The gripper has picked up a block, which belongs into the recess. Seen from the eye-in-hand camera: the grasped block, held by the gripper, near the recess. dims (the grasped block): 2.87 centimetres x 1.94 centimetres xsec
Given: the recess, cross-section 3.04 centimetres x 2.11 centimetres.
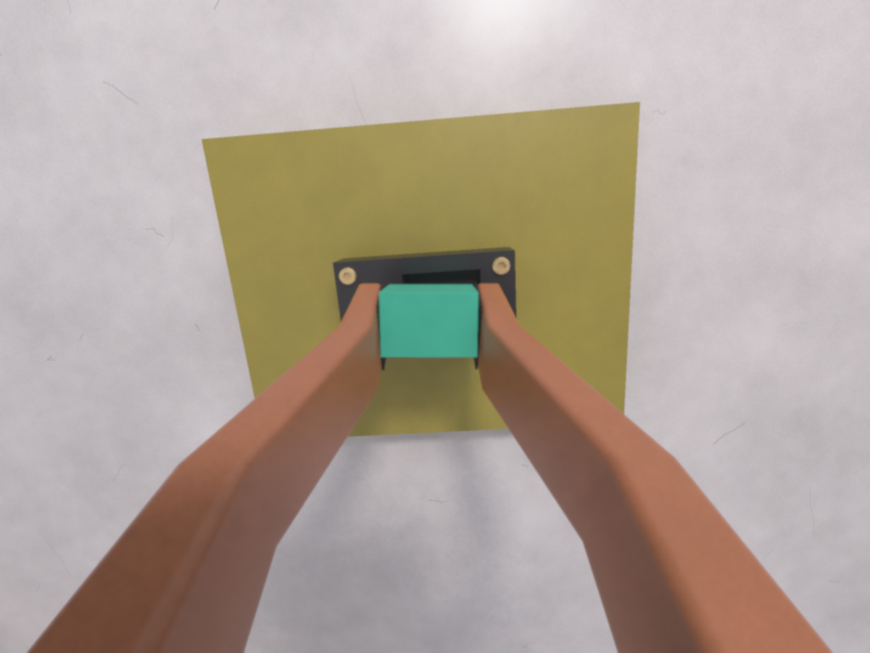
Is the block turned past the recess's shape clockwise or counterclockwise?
clockwise
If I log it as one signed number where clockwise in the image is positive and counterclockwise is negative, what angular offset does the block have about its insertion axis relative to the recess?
4°
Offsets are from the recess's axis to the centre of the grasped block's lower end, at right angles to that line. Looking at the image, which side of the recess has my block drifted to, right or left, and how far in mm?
Left, 4 mm
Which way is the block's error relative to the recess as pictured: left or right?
Left
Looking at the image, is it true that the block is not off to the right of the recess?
Yes
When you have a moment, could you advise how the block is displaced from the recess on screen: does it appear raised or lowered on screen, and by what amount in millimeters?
Lowered, 1 mm
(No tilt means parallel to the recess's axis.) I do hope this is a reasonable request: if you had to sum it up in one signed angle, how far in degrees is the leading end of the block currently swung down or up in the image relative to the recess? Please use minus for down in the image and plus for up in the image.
-4°
